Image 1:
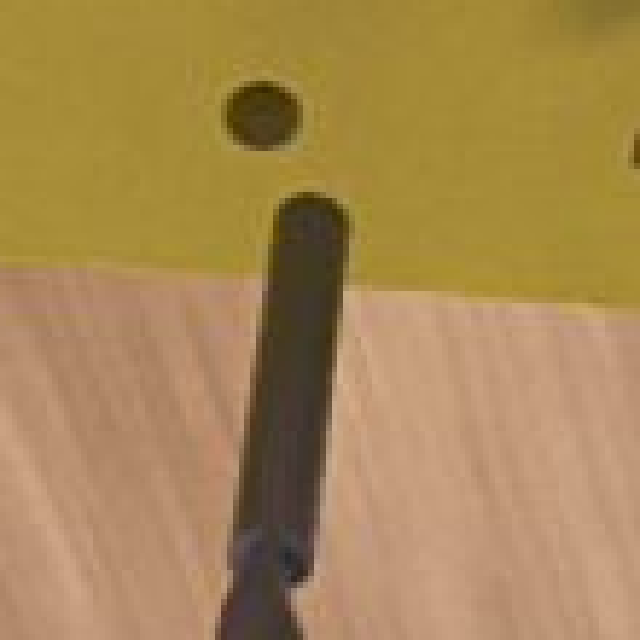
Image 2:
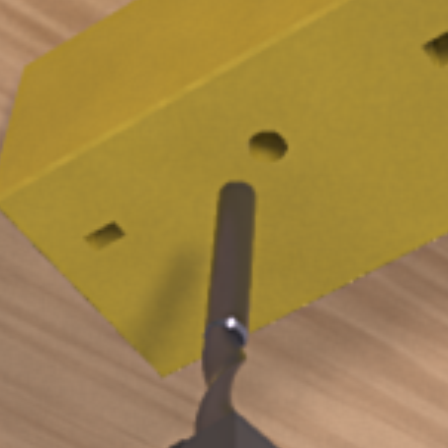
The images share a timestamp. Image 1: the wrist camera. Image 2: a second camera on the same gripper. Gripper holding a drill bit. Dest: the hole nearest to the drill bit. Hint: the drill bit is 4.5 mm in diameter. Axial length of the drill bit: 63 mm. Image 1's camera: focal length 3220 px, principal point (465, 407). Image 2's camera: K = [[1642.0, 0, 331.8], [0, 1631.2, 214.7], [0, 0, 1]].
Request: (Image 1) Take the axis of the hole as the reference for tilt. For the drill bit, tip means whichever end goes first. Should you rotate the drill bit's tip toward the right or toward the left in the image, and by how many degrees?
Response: Toward the left, 3°
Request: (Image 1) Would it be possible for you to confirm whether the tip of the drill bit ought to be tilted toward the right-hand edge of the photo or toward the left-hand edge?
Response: It ought to be tilted toward the left-hand edge.
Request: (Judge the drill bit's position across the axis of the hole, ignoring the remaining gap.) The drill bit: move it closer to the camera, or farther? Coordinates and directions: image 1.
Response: Closer
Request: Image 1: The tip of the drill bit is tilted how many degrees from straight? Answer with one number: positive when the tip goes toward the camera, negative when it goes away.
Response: +5°
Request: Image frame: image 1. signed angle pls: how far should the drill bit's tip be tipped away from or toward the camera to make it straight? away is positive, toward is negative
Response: +5°
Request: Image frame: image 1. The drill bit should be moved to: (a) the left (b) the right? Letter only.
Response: a
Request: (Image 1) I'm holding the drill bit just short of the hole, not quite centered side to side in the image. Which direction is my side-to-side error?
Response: Rightward.
